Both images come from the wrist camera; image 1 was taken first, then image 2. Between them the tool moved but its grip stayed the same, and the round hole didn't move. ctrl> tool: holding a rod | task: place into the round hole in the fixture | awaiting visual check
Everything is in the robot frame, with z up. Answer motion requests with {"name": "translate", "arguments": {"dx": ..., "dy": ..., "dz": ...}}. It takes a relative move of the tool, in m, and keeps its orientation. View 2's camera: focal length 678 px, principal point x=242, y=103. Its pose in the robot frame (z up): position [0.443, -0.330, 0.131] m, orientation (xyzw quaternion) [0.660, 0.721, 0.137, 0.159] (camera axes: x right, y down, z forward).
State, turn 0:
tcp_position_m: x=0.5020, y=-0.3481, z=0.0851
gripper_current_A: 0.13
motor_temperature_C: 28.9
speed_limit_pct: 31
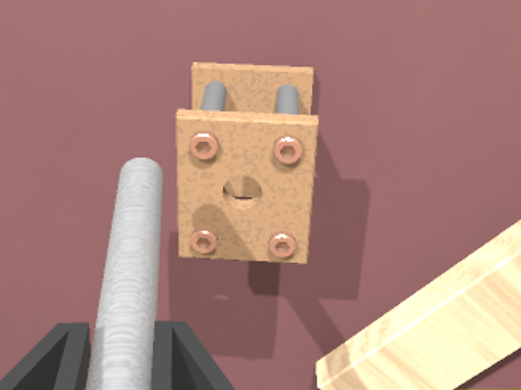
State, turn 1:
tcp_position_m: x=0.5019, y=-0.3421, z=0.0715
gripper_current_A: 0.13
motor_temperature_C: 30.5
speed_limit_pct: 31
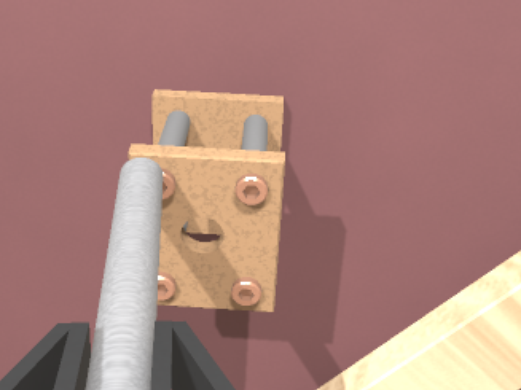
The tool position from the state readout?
x=0.5019, y=-0.3421, z=0.0715
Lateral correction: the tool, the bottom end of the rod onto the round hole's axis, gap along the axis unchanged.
{"name": "translate", "arguments": {"dx": 0.0132, "dy": 0.0108, "dz": 0.0000}}
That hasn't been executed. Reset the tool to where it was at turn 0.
{"name": "translate", "arguments": {"dx": 0.0001, "dy": -0.0060, "dz": 0.0136}}
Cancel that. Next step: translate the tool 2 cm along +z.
{"name": "translate", "arguments": {"dx": 0.0000, "dy": 0.0000, "dz": 0.0200}}
